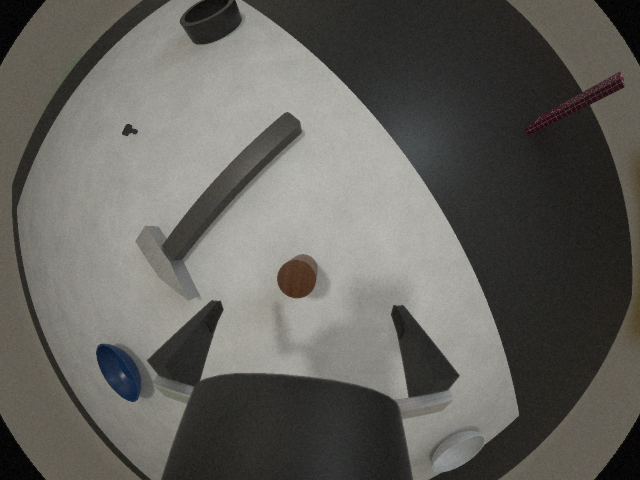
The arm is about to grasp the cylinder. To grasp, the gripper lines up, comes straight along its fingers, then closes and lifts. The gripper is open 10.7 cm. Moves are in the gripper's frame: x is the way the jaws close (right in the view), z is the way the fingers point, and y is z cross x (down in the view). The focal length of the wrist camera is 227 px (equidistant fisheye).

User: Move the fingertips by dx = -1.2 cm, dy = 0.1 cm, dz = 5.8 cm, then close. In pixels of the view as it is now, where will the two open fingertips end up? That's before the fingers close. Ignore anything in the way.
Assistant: (233, 260) and (360, 262)

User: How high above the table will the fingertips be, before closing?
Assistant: 4.9 cm

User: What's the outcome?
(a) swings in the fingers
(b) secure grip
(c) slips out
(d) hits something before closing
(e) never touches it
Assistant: b

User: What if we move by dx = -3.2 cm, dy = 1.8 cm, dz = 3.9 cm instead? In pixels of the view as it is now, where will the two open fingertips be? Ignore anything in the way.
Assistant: (210, 287) and (336, 293)

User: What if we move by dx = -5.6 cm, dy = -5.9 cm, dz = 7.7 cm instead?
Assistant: (189, 189) and (307, 184)

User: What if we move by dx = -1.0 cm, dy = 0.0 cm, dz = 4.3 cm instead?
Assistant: (229, 268) and (365, 272)

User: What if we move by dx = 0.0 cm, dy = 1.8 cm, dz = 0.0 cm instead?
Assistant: (228, 324) and (386, 328)
